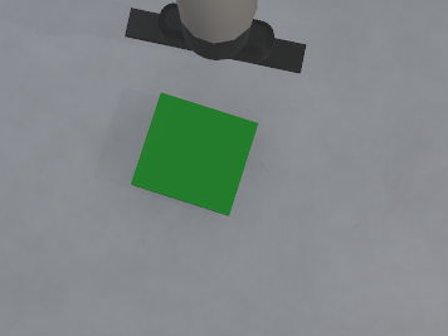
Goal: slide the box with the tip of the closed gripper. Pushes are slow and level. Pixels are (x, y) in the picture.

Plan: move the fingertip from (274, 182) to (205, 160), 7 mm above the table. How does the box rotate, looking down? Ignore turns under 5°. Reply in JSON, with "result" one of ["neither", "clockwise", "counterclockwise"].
{"result": "neither"}
